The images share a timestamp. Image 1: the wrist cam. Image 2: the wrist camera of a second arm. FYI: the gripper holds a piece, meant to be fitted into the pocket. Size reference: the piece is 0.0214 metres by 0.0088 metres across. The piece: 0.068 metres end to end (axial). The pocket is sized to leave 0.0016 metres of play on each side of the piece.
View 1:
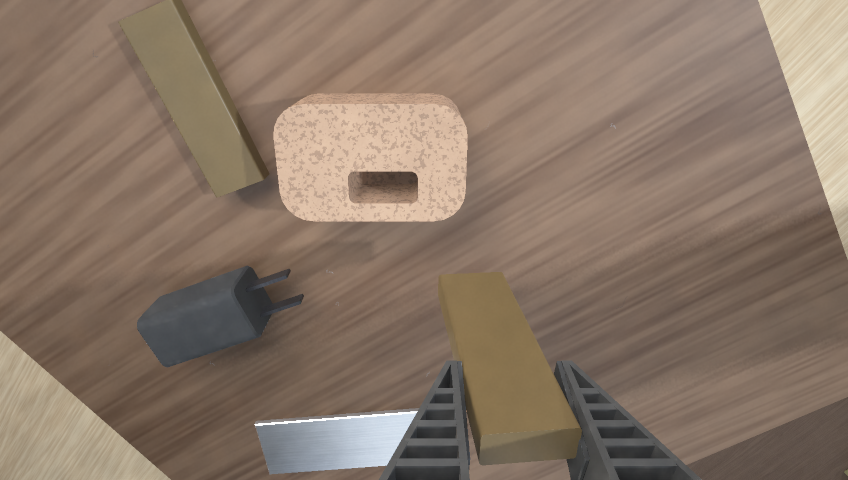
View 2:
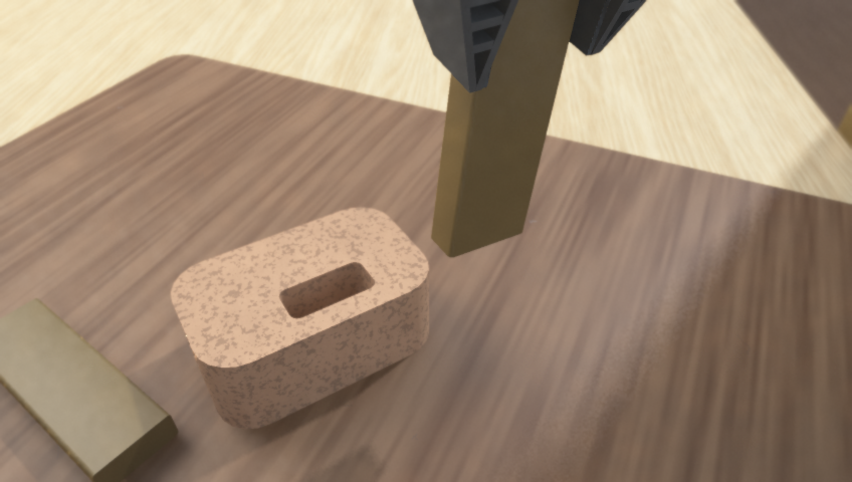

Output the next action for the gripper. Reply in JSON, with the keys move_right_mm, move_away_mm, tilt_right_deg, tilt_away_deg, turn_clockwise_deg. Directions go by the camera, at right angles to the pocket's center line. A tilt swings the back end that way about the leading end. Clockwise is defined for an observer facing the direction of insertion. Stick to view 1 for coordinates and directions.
{"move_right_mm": -28.9, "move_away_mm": -26.6, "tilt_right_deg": -5, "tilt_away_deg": -2, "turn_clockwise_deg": 0}

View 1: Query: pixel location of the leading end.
(470, 284)

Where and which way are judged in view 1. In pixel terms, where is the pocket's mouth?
(383, 187)

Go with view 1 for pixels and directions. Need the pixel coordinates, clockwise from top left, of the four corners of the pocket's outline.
(347, 171), (417, 171), (417, 203), (349, 203)

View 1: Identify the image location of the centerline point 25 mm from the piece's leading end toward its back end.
(486, 328)

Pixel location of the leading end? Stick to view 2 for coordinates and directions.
(477, 234)

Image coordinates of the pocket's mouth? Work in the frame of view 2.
(327, 289)

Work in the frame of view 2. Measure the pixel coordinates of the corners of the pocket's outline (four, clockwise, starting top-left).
(276, 293), (358, 259), (378, 285), (293, 321)

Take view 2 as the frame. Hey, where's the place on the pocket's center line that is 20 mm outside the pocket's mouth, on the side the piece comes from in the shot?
(318, 232)

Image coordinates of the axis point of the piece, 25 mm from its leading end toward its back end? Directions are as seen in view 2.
(494, 141)

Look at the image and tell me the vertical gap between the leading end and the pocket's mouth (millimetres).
24.3

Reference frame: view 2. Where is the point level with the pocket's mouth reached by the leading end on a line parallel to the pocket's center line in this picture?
(472, 305)

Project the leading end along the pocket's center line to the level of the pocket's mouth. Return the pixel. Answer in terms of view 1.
(464, 253)

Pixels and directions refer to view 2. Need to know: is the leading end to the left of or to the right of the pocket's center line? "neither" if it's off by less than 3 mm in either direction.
right

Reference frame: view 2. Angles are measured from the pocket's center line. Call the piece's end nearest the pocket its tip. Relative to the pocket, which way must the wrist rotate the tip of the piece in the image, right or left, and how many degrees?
Right, 6 degrees

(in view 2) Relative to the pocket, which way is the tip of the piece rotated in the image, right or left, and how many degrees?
Left, 6 degrees

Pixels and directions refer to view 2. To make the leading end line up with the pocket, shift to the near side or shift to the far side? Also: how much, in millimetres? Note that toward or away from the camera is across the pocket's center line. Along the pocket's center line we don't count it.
8.9 mm to the far side

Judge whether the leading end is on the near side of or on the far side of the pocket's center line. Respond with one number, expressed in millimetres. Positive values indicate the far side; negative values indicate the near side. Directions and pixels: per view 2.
-8.9
